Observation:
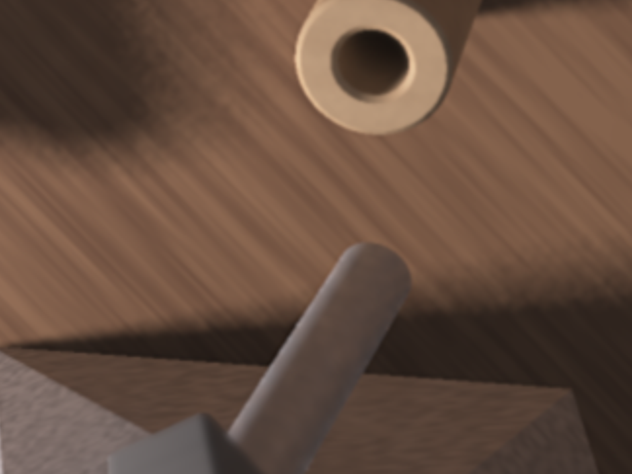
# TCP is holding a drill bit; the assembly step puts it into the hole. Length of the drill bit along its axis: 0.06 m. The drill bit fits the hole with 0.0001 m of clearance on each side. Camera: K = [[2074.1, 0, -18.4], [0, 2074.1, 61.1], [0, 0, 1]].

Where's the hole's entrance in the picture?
(372, 64)
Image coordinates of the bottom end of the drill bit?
(377, 270)
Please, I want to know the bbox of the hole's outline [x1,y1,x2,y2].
[336, 31, 408, 97]
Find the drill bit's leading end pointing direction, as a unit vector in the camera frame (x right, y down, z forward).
[0.46, -0.44, 0.77]
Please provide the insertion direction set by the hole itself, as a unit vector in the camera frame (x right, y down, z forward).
[0.33, -0.37, 0.87]
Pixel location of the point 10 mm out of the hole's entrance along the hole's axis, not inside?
(346, 120)
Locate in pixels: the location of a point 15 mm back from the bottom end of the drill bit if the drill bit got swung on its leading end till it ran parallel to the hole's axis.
(334, 387)
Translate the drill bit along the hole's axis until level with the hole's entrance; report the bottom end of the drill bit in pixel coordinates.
(412, 177)
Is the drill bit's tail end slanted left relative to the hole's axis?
yes
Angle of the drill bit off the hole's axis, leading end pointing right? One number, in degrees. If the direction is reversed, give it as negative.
6.3
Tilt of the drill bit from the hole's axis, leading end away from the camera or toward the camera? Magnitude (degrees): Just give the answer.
7.9° toward
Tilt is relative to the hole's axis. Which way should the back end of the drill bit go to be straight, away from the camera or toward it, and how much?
Toward the camera, 7.9 degrees.
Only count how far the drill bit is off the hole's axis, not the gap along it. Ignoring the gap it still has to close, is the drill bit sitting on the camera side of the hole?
No
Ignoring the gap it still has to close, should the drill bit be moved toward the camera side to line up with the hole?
Yes
